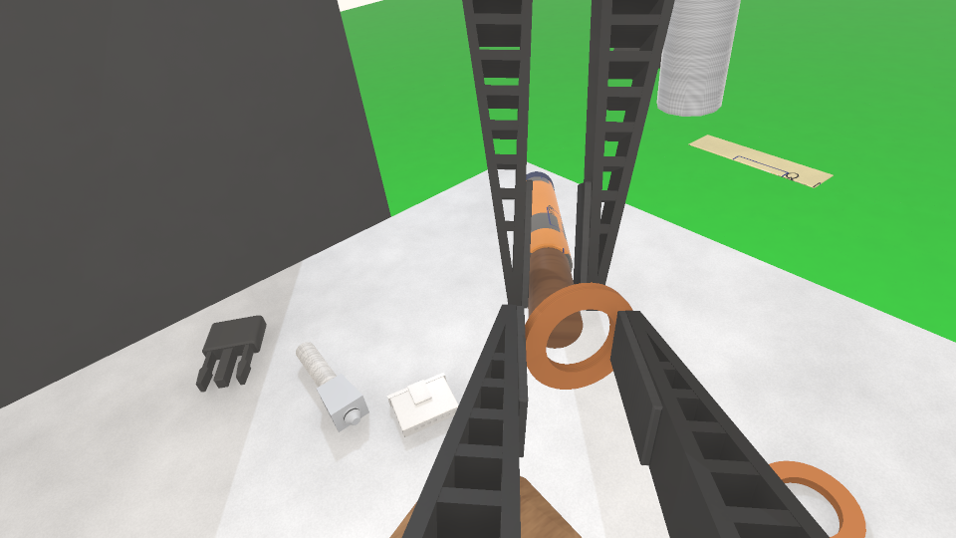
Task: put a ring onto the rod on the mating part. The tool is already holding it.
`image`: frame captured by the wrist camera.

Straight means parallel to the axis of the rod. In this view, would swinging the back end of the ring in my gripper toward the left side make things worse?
No
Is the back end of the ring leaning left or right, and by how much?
Right, 17°
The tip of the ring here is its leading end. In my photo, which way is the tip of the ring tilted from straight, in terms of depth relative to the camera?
Toward the camera
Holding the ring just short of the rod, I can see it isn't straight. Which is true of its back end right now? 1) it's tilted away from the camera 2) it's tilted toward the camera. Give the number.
1
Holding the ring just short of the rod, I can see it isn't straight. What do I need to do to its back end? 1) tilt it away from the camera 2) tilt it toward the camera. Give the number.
2
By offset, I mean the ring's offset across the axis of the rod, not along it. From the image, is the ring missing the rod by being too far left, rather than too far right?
No
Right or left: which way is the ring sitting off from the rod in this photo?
right
